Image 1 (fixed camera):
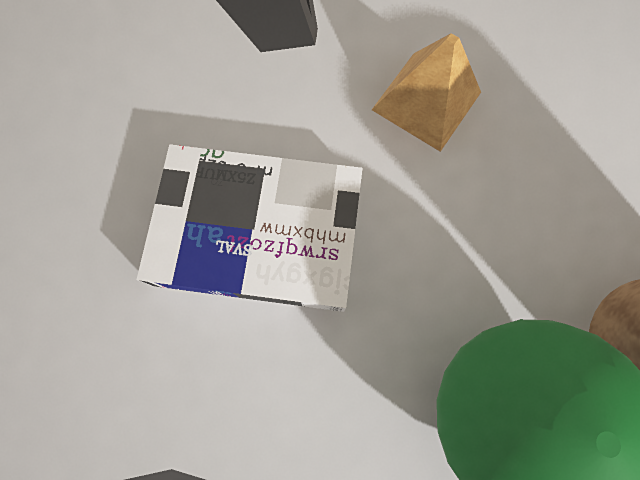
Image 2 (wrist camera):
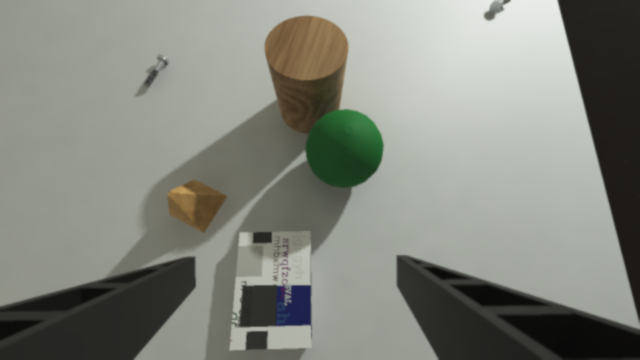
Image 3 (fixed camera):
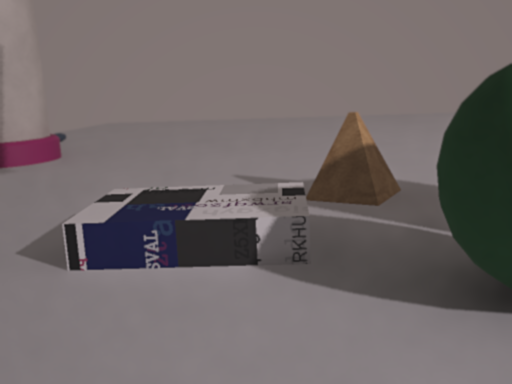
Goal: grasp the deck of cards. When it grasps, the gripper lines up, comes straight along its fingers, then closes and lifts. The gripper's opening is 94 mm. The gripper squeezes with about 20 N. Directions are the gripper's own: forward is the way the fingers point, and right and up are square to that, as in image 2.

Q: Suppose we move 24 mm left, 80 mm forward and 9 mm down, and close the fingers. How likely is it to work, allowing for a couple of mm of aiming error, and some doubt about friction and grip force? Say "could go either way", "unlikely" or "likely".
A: could go either way

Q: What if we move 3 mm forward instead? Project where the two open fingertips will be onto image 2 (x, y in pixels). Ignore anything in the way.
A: [198, 269] and [394, 267]

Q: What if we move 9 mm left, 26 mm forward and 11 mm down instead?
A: [205, 269] and [365, 268]
